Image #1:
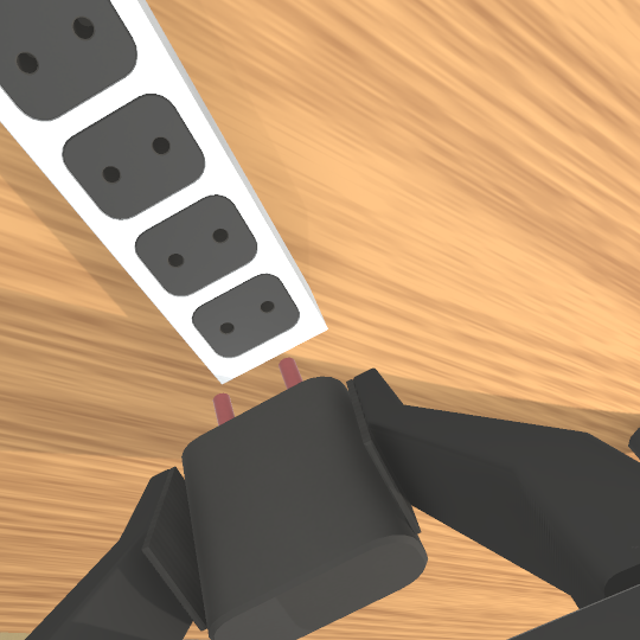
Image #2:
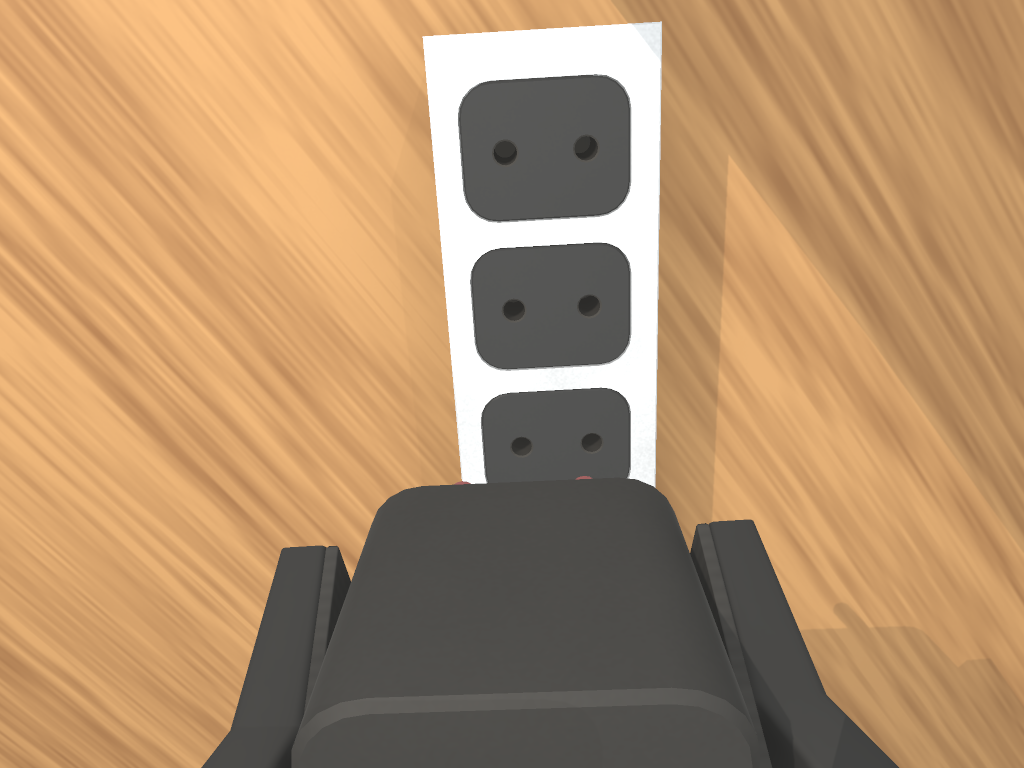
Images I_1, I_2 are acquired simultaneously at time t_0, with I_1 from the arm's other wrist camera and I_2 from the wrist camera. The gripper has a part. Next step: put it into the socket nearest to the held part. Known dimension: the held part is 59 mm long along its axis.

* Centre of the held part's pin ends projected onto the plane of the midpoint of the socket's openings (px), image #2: (514, 328)
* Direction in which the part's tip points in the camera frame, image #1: [-0.26, -0.63, 0.73]
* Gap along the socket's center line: 83.2 mm
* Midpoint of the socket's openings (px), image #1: (198, 248)
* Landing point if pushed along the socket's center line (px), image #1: (214, 226)
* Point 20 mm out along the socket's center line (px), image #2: (557, 333)

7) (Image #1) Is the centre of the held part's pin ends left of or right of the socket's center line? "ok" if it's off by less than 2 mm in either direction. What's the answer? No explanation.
Right

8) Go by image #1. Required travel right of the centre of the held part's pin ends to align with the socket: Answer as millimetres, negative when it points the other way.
-7.5

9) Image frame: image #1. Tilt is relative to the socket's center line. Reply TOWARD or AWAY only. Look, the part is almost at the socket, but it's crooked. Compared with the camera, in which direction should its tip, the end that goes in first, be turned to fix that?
AWAY

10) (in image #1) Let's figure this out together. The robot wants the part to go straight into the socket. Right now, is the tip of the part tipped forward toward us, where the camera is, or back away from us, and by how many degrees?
Forward toward us, 2 degrees.
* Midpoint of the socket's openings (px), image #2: (551, 308)
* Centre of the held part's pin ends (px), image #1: (253, 380)
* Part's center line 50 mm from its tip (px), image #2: (524, 725)
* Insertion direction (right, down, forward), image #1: [-0.23, -0.62, 0.75]
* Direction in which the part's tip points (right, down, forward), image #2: [0.02, -0.34, 0.94]

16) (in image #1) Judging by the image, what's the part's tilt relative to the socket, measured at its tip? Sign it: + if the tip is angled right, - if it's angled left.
-2°

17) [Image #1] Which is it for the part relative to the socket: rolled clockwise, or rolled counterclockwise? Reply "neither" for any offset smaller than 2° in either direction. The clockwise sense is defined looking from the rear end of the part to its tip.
neither

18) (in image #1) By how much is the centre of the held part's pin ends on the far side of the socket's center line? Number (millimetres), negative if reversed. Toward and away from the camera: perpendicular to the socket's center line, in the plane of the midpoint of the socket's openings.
-7.6

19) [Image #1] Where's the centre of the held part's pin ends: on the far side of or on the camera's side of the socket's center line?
Camera's side
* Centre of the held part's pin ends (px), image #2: (523, 489)
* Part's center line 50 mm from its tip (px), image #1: (308, 559)
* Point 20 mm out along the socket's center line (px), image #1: (203, 277)

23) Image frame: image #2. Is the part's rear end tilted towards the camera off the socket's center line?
Yes

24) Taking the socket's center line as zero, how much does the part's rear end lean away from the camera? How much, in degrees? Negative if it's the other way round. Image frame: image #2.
-2
